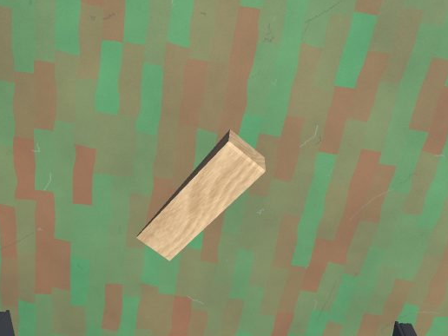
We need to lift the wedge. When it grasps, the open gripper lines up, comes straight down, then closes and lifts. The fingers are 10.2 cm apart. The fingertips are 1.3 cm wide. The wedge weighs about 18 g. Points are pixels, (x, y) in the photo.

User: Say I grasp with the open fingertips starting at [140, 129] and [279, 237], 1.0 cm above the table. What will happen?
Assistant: It's held firmly, and lifts cleanly.
